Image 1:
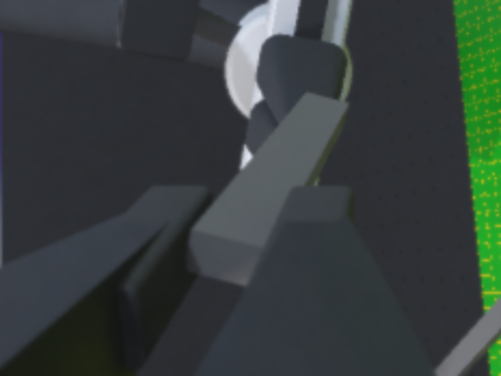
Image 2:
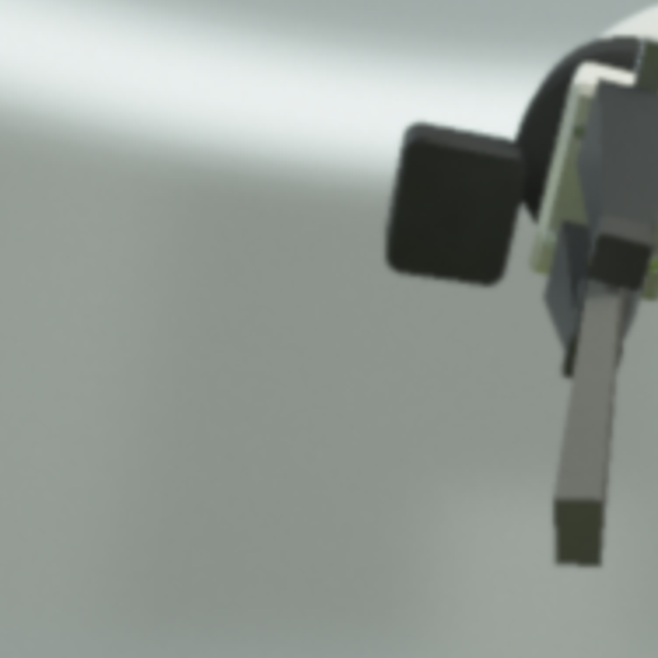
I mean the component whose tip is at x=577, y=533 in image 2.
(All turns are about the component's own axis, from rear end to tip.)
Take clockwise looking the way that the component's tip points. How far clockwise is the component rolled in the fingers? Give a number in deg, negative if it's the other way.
14
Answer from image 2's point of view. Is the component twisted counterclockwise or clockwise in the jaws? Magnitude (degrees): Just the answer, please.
counterclockwise, 14 deg
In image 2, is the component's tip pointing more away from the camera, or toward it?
toward
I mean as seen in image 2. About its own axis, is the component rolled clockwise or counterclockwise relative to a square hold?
counterclockwise
